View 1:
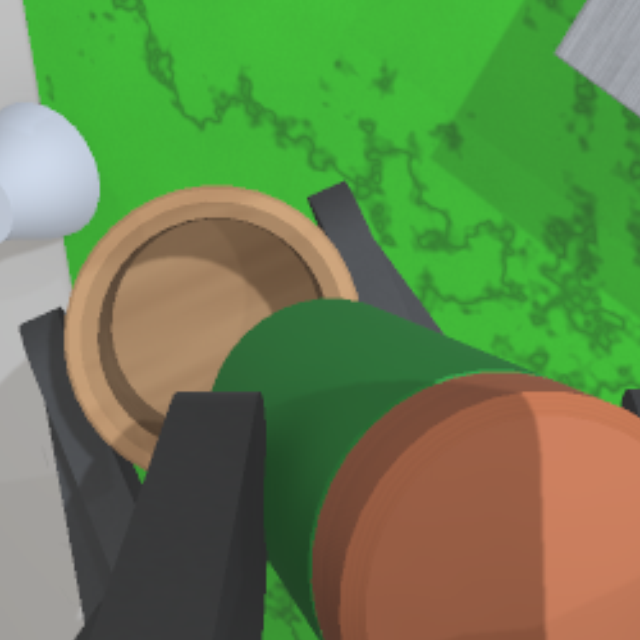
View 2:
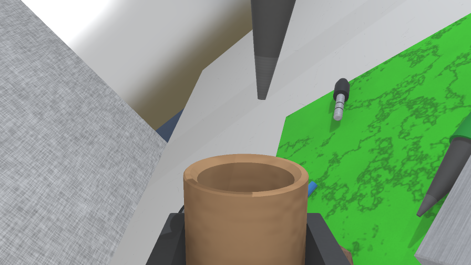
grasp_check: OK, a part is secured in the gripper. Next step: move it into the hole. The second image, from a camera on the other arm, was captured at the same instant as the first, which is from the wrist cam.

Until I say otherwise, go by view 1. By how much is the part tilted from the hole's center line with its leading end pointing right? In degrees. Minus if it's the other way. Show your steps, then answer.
Leading end at (261, 365)
50 mm back along its center line: (351, 440)
If it were straight, that would be at (270, 415)
The difference has a component of 81.4 px right
At about 14.21 px/mm, that's 81.4 / 14.21 = 5.7 mm
Its rear end leans asin(5.7 / 50) = 7° that way, so its leading end points left
=> -7
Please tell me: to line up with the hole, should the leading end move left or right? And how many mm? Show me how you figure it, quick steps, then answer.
Leading end at (261, 365), hole at (214, 334)
Gap along the axis ≈ 19.0 mm
Pushed straight in, it lands at (258, 353)
Its miss has a component of 44.7 px right
Scale that way ≈ 9.46 px/mm
Offset = 44.7 / 9.46 = 4.7 mm
=> left, 4.7 mm
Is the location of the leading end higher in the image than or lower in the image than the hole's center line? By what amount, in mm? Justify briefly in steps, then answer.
Leading end at (261, 365), hole at (214, 334)
Gap along the axis ≈ 19.0 mm
Pushed straight in, it lands at (258, 353)
Its miss has a component of 19.1 px down in the image
Scale that way ≈ 9.55 px/mm
Offset = 19.1 / 9.55 = 2.0 mm
=> lower, 2.0 mm
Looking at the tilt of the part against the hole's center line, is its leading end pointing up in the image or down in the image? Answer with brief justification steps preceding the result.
Leading end at (261, 365)
50 mm back along its center line: (351, 440)
If it were straight, that would be at (270, 415)
The difference has a component of 27.1 px down in the image
At about 14.47 px/mm, that's 27.1 / 14.47 = 1.9 mm
Its rear end leans asin(1.9 / 50) = 2° that way, so its leading end points up in the image
=> up
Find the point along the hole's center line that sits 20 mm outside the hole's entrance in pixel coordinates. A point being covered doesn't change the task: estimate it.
(211, 345)
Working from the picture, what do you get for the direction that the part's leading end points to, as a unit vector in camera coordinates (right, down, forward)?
[-0.22, 0.08, 0.97]
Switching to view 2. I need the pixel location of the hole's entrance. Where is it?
(245, 171)
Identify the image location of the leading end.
(261, 99)
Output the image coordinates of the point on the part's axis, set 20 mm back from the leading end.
(271, 9)
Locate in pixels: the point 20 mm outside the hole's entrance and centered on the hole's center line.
(246, 92)
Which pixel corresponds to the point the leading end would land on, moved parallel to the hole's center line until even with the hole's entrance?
(260, 176)
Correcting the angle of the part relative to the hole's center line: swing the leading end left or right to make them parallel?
right
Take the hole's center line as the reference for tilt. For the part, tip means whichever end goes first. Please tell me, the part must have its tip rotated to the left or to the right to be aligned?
To the right.
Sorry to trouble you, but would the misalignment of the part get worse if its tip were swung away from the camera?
Yes
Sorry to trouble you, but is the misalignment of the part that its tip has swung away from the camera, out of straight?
Yes
